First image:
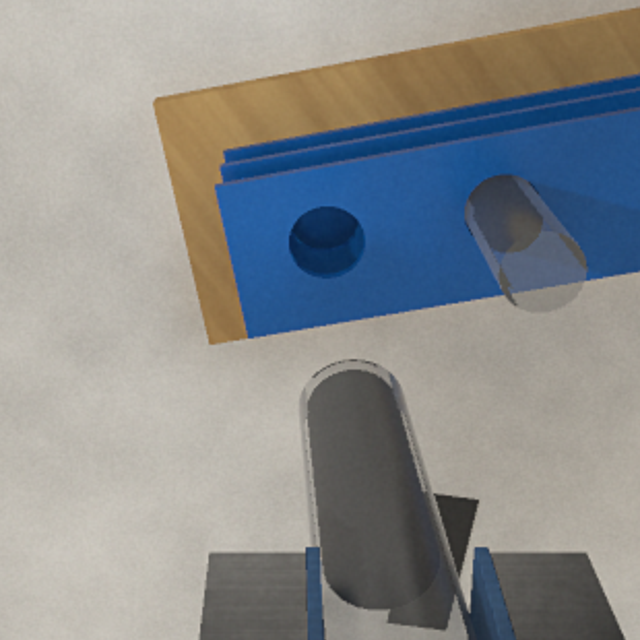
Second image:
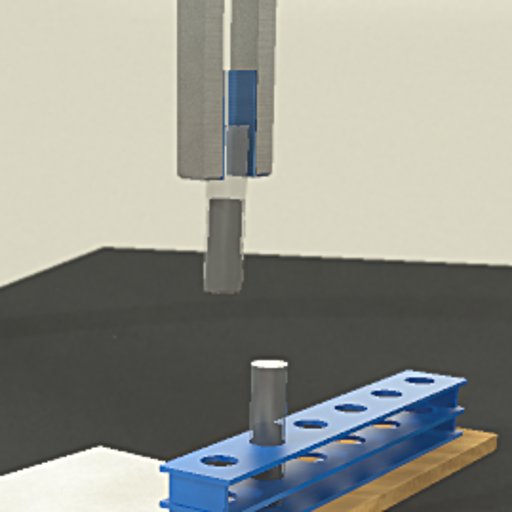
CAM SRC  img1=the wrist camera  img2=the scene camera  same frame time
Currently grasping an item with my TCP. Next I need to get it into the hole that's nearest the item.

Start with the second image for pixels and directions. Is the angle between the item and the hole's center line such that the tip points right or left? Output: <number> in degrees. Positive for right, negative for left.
-2
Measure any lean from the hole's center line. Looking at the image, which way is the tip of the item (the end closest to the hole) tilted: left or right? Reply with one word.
left
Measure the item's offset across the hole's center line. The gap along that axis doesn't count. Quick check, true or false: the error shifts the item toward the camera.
False
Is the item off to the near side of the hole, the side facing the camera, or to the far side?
far
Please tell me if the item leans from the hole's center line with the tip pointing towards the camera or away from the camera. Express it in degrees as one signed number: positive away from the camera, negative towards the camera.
-1
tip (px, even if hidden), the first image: (351, 404)
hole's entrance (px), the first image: (327, 242)
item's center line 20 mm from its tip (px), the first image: (366, 484)
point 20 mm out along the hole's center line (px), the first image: (330, 278)
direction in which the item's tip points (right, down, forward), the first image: [-0.04, -0.33, 0.94]
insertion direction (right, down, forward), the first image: [0.00, -0.32, 0.95]
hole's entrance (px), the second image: (219, 460)
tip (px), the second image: (222, 291)
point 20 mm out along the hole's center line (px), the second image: (220, 413)
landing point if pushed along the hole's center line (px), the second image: (220, 460)
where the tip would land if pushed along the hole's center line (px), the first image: (331, 240)
